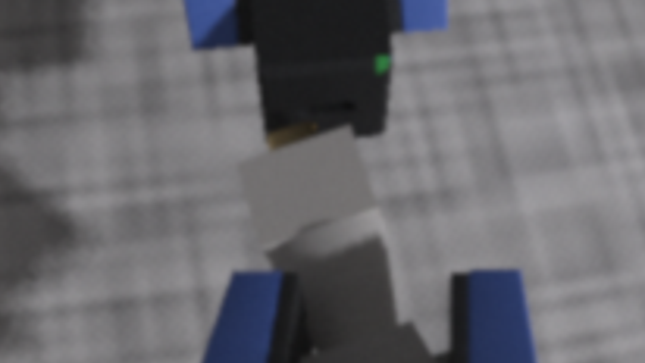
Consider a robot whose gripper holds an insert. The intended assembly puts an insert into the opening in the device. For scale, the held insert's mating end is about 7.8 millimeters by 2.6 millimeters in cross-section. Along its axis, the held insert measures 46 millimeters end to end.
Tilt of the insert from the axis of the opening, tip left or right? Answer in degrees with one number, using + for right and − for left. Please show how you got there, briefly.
Tip at (290, 130)
30 mm back along its center line: (348, 312)
If it were straight, that would be at (310, 322)
The difference has a component of 39.0 px right
At about 7.11 px/mm, that's 39.0 / 7.11 = 5.5 mm
Its tail end leans asin(5.5 / 30) = 11° that way, so its tip points left
So: -11
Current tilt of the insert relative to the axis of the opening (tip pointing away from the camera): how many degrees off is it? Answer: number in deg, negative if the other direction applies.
3
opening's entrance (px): (327, 109)
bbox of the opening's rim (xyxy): [299, 103, 354, 116]
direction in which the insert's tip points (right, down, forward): [-0.33, -0.82, 0.47]
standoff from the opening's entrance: 2.8 mm
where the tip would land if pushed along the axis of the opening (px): (288, 114)
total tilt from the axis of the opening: 11 degrees
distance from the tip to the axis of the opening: 5.9 mm
